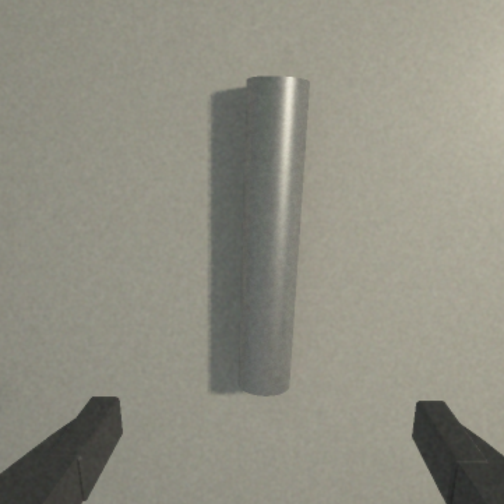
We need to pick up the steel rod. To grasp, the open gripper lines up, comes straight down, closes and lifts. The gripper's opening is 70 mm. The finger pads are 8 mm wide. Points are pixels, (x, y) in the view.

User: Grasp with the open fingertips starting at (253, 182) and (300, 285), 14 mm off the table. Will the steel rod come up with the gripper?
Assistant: No
